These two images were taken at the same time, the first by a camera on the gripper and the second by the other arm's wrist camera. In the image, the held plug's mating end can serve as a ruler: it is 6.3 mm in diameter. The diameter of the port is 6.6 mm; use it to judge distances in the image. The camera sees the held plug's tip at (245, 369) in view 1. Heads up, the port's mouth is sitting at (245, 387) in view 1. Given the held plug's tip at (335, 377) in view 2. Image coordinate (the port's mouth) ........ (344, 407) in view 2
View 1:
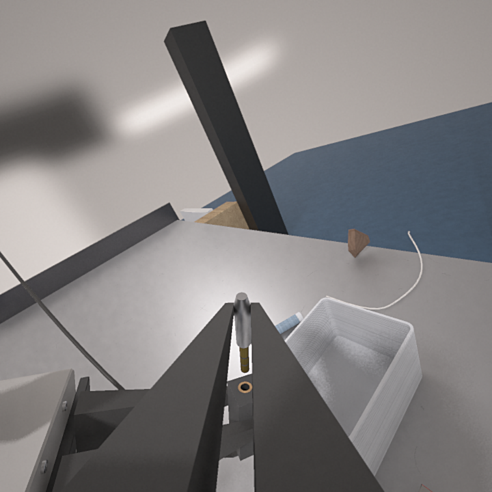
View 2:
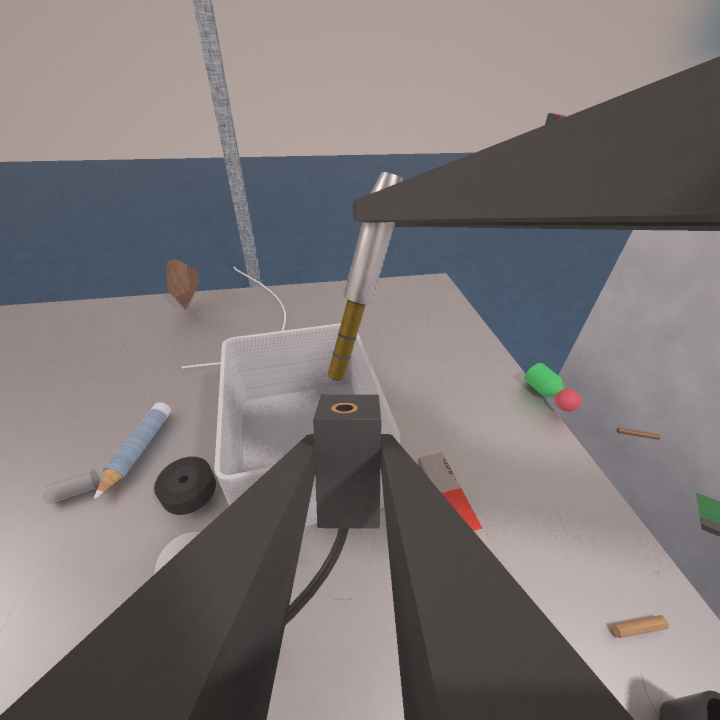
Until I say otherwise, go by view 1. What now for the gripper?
Tilt the held plug's tail end 17.3° farther from the camera, pivoting on its tip. Shift the held plug 3.6 mm closer to the camera. Then push it straight in.
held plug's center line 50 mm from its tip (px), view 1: (242, 319)
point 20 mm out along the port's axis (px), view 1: (244, 362)
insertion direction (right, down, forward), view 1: [0.02, 0.97, 0.24]
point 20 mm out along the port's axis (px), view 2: (343, 355)
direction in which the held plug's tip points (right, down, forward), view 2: [-0.27, 0.89, 0.38]
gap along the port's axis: 11.1 mm
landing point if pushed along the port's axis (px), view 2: (336, 406)
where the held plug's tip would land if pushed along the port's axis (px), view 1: (245, 383)
